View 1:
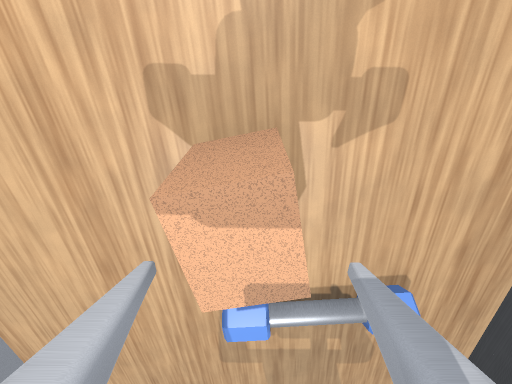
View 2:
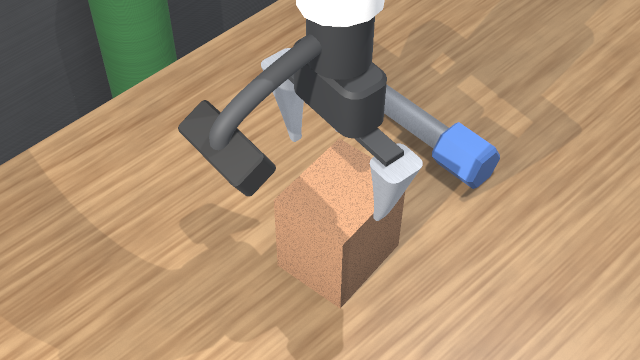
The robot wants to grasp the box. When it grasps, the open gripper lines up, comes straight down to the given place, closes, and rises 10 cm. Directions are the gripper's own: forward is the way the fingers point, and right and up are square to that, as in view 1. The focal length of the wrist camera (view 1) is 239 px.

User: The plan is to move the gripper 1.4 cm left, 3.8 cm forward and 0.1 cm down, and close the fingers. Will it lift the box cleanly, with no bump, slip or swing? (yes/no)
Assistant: yes
